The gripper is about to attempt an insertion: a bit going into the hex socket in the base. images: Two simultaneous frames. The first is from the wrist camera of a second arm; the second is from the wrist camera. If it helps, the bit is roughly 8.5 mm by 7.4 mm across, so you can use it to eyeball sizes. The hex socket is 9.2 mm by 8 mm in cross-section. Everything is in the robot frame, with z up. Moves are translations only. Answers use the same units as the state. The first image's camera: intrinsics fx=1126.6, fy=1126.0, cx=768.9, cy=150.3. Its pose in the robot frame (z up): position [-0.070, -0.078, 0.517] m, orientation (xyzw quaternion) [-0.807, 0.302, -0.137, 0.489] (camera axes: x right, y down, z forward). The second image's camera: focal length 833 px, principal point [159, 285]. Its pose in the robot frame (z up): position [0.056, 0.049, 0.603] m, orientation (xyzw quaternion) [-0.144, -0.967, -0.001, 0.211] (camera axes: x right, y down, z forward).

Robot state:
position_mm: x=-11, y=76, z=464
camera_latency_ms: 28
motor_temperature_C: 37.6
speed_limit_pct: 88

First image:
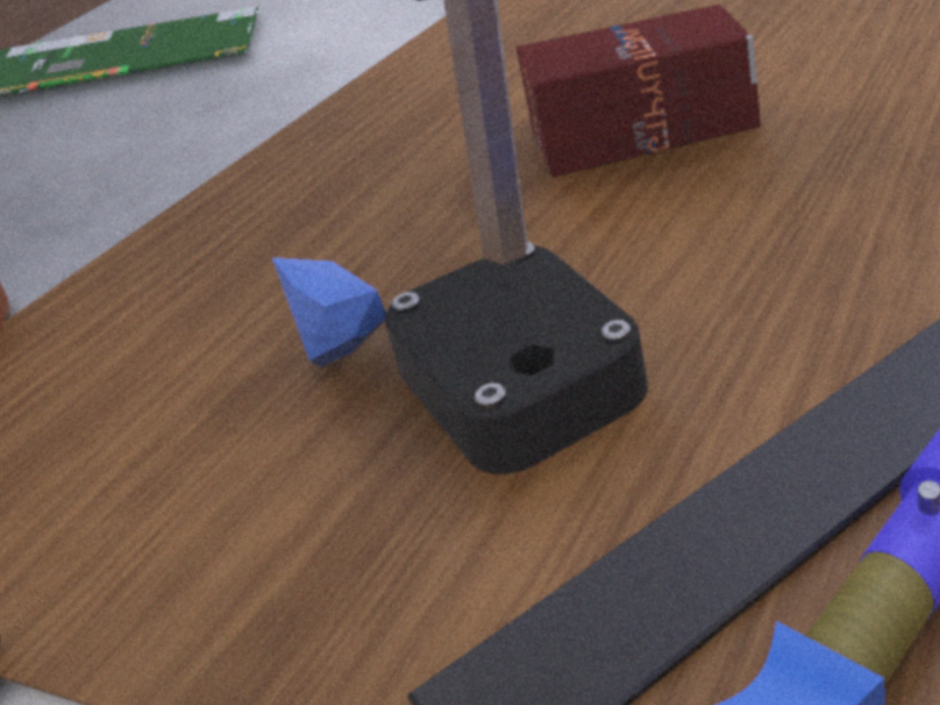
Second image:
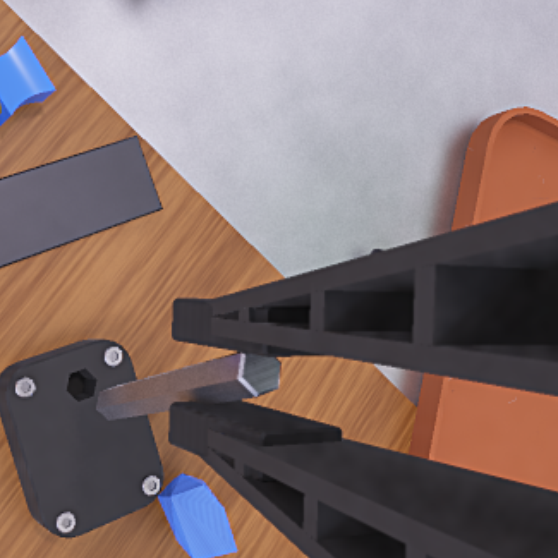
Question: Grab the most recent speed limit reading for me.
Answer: 88%

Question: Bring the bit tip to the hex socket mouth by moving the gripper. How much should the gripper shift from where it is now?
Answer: x=-1, y=-3, z=-22
